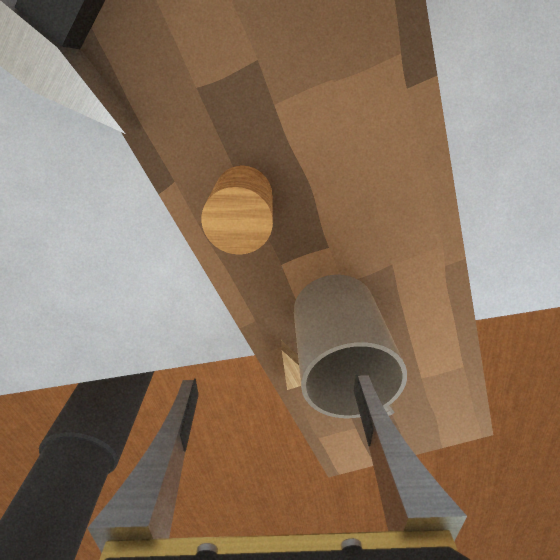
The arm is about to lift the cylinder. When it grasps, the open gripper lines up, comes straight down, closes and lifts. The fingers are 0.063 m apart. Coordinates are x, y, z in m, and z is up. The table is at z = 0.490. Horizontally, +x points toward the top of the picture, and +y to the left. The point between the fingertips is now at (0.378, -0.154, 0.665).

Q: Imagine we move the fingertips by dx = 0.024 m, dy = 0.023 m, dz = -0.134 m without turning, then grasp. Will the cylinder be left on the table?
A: No.

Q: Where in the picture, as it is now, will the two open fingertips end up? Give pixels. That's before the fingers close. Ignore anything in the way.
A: (194, 215) and (284, 213)

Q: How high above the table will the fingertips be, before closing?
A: 0.042 m

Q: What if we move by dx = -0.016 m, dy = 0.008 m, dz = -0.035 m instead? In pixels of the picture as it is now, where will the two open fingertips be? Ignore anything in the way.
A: (197, 357) and (320, 354)

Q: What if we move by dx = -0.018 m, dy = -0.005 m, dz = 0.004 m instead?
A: (212, 423) and (363, 419)
